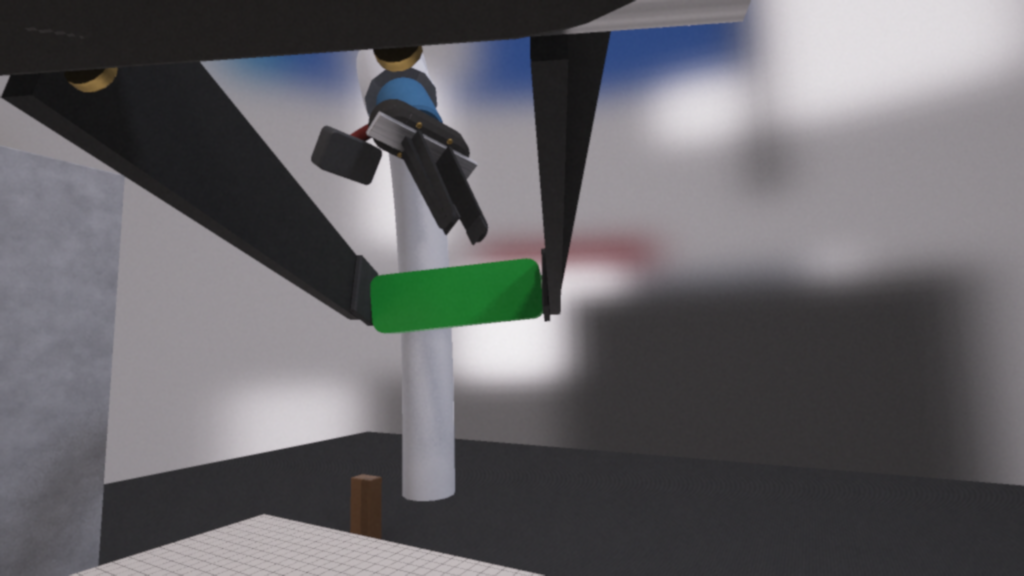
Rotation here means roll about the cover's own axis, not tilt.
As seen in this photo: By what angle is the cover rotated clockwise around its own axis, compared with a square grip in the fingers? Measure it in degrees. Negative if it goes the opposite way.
-4

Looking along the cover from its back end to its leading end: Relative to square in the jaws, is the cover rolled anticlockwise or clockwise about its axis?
Anticlockwise
